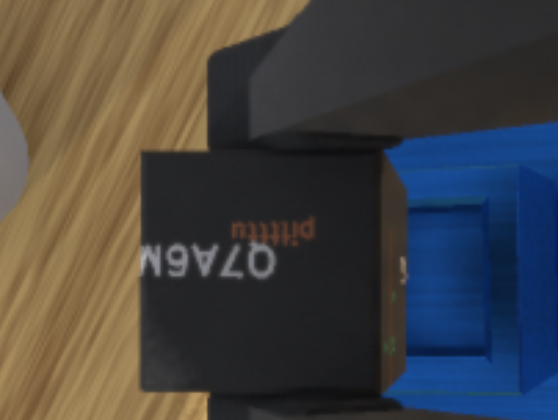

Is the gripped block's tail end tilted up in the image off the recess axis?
Yes
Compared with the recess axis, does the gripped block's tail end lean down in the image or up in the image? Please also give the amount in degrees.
Up, 2 deg
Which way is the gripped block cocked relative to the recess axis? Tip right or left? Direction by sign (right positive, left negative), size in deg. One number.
-11
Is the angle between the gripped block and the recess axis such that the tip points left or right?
Left
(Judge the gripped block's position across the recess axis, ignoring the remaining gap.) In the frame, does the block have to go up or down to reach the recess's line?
It has to go down in the frame.
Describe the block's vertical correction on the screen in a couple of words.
Move it down
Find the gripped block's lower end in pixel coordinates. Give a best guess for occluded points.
(317, 280)
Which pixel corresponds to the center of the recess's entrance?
(407, 281)
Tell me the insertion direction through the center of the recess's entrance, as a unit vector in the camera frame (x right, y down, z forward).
[0.35, -0.02, 0.94]
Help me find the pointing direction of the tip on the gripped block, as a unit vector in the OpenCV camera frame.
[0.17, 0.01, 0.98]
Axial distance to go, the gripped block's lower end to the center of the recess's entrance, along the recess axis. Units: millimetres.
Hard to tell when looking along the axis: probably 29 to 49 mm. A side view would help.
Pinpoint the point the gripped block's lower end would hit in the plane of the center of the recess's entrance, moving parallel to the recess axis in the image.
(410, 276)
